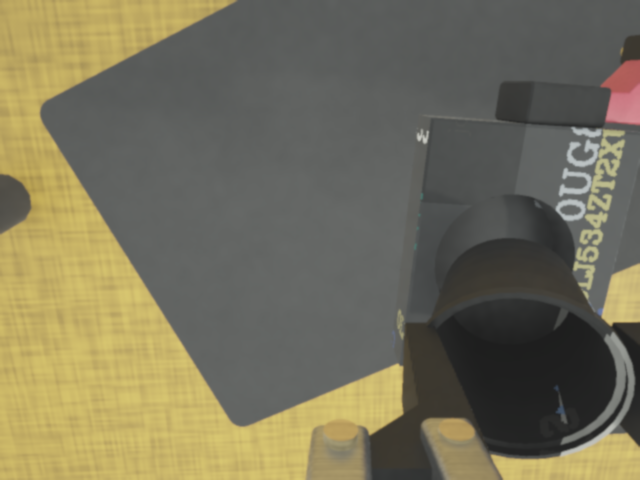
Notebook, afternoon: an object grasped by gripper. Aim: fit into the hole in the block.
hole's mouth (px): (504, 263)
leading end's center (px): (507, 294)
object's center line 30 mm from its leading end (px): (513, 370)
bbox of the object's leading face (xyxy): [443, 238, 575, 344]
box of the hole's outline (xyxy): [434, 194, 574, 327]
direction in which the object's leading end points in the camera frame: [0.27, -0.44, 0.86]
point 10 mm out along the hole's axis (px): (518, 276)
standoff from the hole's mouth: 12 mm
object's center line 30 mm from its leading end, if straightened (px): (562, 350)
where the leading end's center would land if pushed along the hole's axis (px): (492, 278)

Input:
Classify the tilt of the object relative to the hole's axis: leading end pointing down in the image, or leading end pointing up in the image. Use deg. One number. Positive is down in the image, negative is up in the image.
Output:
-10

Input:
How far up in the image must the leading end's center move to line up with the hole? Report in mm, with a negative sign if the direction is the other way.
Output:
4

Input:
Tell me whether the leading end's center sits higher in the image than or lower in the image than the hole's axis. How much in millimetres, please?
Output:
lower, 4 mm

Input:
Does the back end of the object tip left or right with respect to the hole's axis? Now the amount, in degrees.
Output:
left, 17°
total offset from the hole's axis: 5 mm
